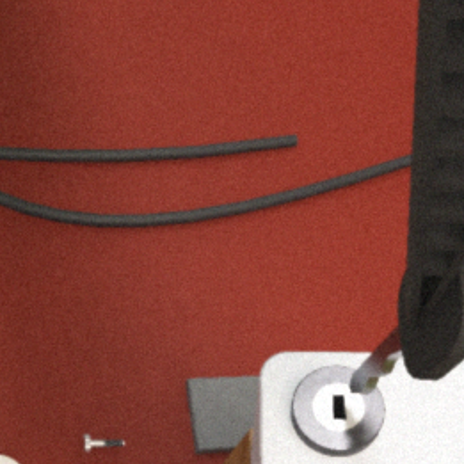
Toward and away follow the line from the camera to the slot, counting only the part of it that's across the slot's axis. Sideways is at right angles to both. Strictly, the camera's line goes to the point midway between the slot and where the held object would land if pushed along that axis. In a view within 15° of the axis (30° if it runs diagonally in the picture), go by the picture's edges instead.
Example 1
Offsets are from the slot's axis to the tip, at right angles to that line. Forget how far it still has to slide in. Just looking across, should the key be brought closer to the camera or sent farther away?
closer
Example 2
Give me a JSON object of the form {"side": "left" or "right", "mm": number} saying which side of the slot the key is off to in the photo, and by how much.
{"side": "right", "mm": 2.2}
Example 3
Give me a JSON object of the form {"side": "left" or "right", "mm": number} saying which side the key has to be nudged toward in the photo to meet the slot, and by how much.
{"side": "left", "mm": 2.2}
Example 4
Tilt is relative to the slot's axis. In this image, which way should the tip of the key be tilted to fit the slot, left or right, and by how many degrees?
Right, 12 degrees
